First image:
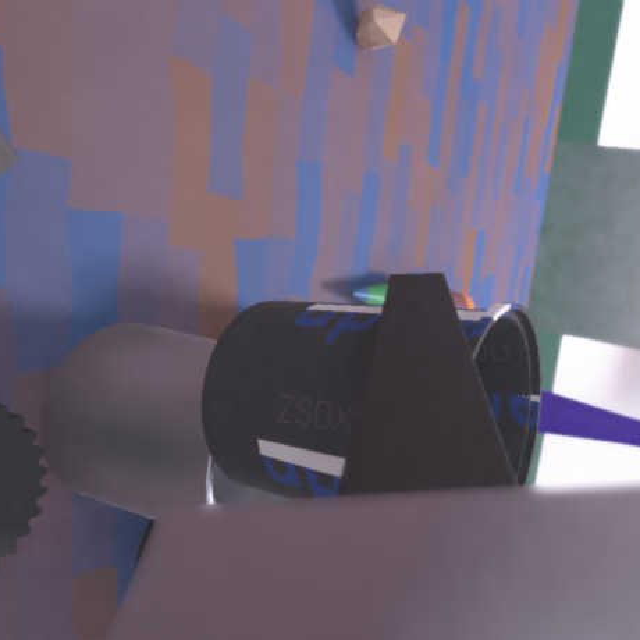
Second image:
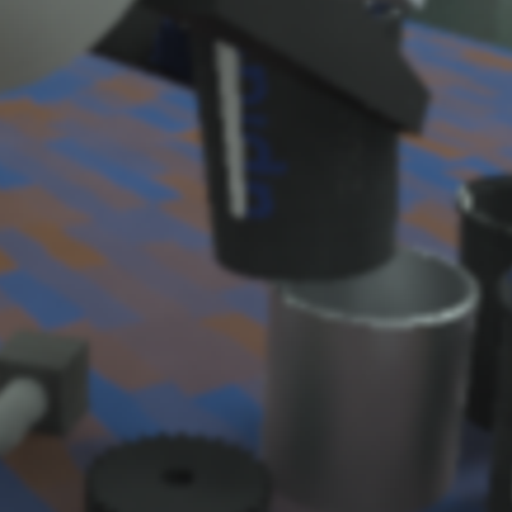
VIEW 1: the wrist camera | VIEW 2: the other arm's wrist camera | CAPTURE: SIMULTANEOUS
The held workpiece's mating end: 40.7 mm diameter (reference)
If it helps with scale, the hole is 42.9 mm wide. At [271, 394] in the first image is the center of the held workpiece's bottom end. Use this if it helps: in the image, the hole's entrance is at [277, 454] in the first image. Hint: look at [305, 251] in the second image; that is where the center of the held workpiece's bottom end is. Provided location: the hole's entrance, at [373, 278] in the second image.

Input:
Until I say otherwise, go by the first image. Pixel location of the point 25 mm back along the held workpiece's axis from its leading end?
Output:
[371, 411]
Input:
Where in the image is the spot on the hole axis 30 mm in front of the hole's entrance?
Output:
[391, 486]
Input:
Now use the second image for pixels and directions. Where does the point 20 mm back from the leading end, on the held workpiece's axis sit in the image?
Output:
[301, 163]
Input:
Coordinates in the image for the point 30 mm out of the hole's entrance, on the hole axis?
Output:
[383, 144]
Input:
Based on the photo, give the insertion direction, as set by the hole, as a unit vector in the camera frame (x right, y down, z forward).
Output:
[0.00, 0.89, 0.46]
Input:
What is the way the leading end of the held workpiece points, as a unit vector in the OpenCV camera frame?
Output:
[0.08, 0.91, 0.41]
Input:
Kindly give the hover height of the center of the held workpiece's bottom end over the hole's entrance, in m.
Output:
0.0021 m
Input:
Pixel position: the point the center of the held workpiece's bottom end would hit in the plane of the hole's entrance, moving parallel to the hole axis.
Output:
[304, 260]
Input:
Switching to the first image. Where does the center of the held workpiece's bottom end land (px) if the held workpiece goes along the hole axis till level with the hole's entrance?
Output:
[263, 392]
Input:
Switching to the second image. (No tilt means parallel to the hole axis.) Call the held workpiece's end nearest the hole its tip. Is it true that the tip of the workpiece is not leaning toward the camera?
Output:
No
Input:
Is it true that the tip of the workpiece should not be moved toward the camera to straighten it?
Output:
Yes
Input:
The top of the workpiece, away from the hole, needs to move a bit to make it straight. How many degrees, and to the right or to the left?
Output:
5.0° to the right
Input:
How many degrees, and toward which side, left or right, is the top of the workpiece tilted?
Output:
5.0 degrees, left
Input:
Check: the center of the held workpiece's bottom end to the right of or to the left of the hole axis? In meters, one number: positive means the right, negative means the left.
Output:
-0.0154
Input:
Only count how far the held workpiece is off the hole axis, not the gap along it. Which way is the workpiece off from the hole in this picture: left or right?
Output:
left
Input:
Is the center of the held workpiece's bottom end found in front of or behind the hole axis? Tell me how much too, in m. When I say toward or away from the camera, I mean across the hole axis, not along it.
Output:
behind, 0.0078 m
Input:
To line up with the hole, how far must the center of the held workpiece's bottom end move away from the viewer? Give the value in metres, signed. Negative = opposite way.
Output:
-0.0078
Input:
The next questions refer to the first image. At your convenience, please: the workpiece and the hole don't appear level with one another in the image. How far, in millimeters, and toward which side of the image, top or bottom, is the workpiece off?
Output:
Toward the top, 12.6 mm
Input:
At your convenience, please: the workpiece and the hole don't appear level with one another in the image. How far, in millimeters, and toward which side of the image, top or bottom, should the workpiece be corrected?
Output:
Toward the bottom, 12.6 mm
